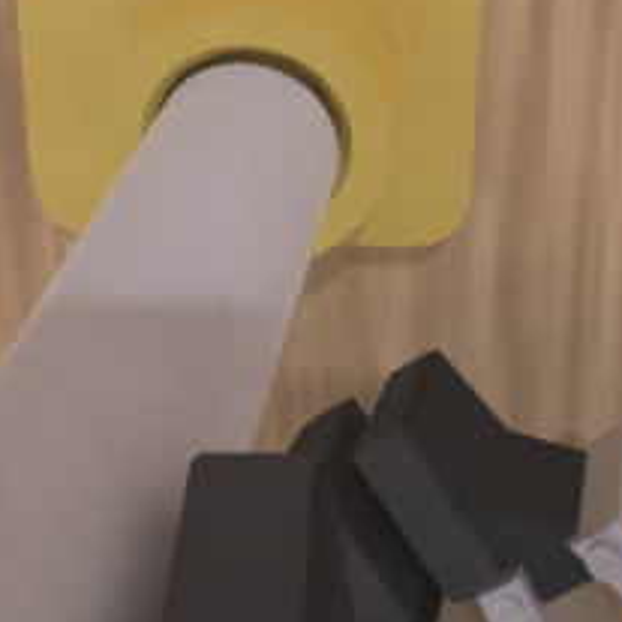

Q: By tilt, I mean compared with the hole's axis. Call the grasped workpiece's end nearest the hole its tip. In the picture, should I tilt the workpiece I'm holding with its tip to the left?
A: Yes
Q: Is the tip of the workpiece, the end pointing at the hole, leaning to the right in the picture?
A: Yes
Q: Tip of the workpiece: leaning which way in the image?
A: Right
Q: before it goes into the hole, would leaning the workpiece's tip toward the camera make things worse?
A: yes
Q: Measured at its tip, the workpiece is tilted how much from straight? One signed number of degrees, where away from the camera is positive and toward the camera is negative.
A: -1.6°
